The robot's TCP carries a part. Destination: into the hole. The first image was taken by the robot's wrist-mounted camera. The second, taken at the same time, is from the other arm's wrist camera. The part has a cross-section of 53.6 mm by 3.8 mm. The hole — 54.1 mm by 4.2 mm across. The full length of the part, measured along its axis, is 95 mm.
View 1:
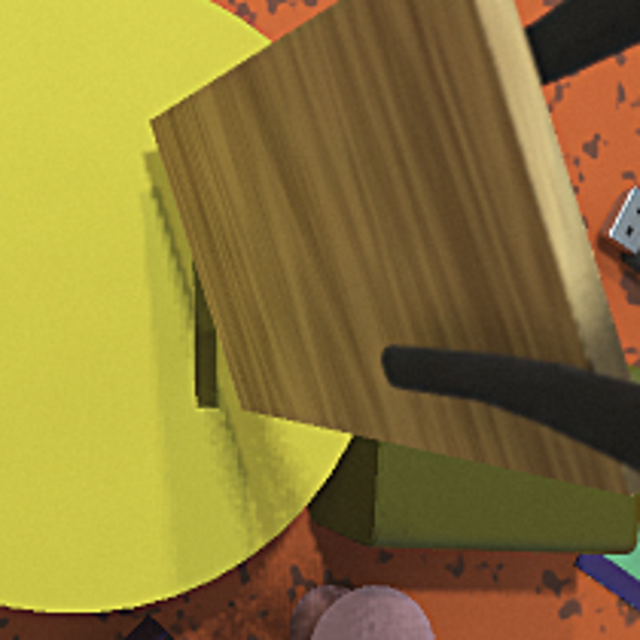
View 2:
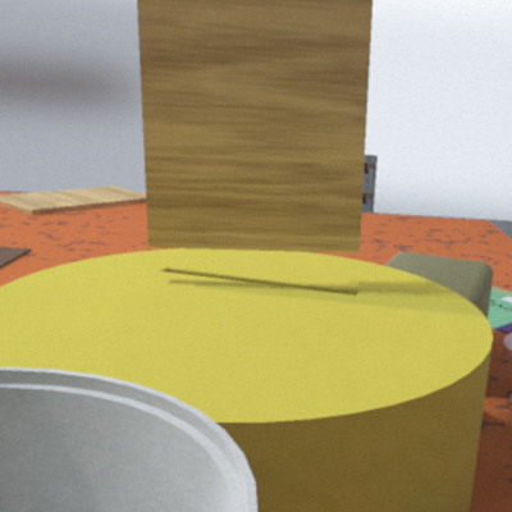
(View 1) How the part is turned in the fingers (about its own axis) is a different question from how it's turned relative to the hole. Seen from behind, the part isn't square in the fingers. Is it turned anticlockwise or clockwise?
anticlockwise

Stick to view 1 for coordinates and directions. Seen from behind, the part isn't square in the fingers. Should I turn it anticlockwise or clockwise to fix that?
clockwise

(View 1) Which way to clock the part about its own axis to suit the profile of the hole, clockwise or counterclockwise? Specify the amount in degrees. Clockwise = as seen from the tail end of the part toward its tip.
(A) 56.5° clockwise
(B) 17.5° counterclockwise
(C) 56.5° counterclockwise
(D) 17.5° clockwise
D

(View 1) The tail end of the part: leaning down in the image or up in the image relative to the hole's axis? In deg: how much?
up, 0.8°

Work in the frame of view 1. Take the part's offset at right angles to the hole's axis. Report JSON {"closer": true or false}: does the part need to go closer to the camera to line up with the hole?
{"closer": false}

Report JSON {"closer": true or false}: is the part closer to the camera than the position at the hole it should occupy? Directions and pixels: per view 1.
{"closer": true}
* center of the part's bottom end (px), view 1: (204, 262)
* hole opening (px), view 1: (205, 263)
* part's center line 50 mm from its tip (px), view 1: (332, 242)
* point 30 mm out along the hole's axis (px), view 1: (271, 255)
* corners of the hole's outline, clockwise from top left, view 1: (192, 118), (214, 119), (218, 408), (196, 408)
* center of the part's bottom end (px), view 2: (256, 248)
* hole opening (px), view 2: (259, 280)
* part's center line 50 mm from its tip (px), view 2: (257, 44)
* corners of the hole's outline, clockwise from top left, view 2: (161, 271), (168, 267), (358, 290), (355, 295)
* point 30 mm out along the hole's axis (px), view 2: (262, 168)
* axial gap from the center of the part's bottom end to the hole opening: 9.7 mm
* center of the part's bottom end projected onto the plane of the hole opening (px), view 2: (255, 284)
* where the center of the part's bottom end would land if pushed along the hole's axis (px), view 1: (186, 264)
